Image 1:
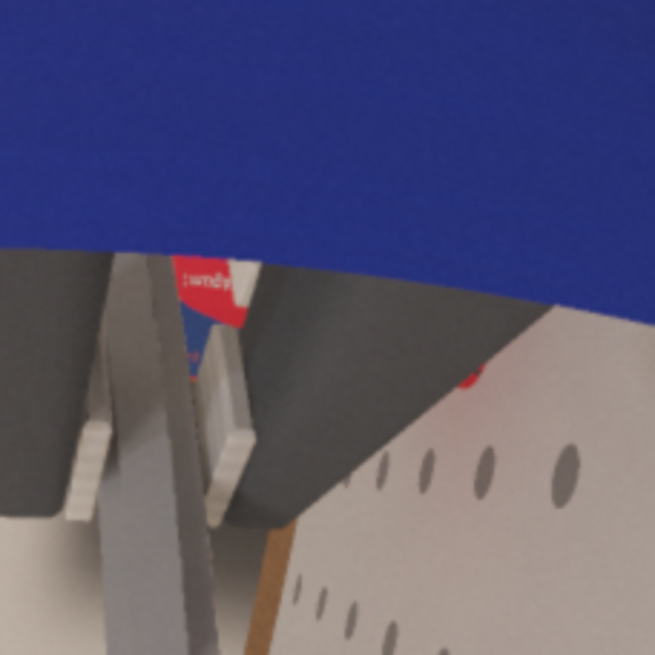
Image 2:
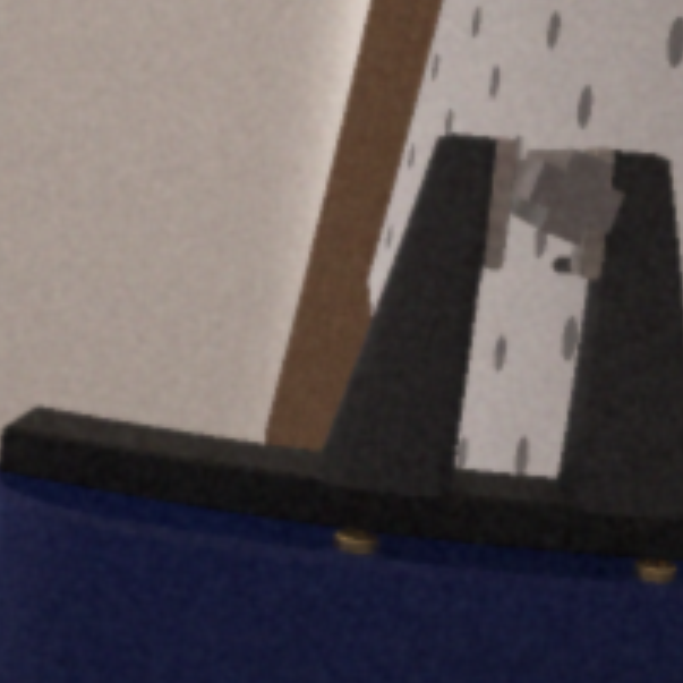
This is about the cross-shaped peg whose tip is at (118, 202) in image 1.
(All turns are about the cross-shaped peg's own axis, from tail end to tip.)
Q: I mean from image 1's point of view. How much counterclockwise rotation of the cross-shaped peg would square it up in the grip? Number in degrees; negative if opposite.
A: -16
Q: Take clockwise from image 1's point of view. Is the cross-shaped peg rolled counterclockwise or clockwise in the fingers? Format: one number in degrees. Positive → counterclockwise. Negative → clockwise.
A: +16
